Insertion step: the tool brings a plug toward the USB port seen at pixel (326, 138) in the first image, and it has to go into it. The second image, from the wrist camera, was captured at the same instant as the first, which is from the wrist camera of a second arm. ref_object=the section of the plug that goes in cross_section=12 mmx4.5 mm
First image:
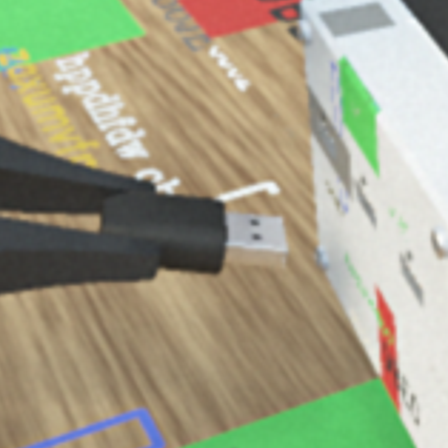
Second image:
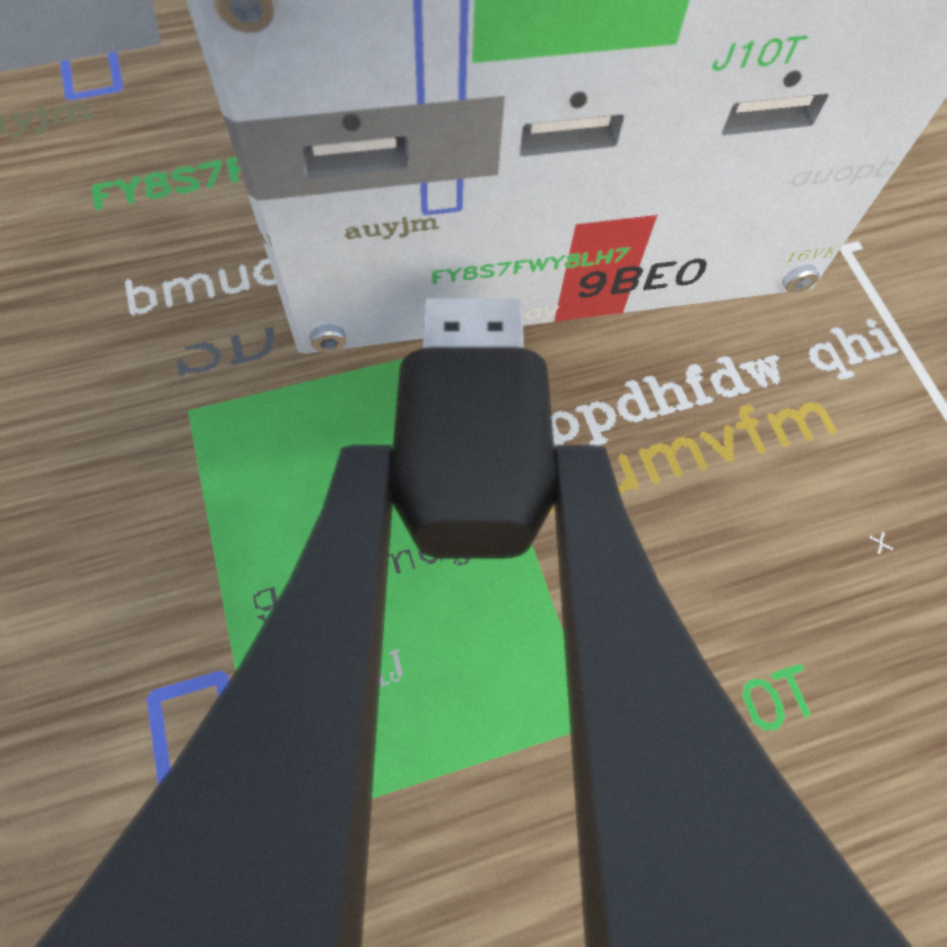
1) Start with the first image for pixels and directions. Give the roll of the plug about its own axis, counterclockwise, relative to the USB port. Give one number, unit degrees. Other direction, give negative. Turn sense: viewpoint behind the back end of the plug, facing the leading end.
0.6
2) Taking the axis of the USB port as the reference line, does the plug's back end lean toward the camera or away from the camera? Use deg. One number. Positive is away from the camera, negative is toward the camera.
0.2
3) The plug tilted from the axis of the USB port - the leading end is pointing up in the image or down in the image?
Down
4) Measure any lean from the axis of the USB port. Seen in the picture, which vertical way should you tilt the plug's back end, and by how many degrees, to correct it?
Down, 18.3°
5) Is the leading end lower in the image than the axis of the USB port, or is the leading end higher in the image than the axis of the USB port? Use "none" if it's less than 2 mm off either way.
Lower
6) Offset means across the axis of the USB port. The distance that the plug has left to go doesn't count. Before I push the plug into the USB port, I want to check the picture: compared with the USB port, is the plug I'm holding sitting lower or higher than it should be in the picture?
lower
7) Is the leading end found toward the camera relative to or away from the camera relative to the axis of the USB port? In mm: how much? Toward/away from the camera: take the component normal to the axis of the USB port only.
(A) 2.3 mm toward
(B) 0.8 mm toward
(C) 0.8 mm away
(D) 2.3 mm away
A
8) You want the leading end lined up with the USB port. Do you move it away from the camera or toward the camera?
Away
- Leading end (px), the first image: (282, 242)
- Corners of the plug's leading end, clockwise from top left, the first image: (281, 217), (287, 249), (283, 269), (277, 236)
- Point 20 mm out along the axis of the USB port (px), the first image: (229, 158)
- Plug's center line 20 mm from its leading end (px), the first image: (181, 232)
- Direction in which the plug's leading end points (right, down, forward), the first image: [0.96, 0.14, 0.23]
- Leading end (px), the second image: (473, 311)
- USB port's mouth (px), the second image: (356, 158)
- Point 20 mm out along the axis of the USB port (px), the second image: (377, 296)
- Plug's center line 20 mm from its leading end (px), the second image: (473, 426)
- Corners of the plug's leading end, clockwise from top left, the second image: (425, 297), (521, 297), (519, 324), (427, 324)
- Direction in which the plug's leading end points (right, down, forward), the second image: [0.00, -0.78, 0.63]
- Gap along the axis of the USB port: 13.5 mm
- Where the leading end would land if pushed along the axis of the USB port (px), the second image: (456, 229)
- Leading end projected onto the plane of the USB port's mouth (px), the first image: (348, 227)
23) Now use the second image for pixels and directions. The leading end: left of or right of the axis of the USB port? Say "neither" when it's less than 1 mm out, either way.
Right
